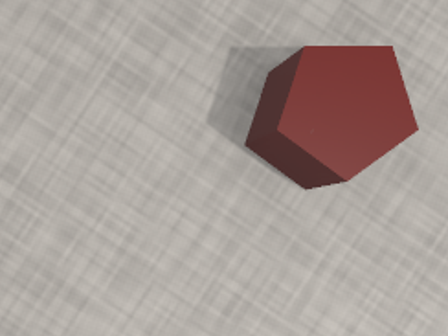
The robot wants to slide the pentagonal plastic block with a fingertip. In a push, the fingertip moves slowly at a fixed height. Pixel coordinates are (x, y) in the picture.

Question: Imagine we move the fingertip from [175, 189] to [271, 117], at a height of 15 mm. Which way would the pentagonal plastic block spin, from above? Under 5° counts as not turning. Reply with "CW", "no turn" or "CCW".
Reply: CW
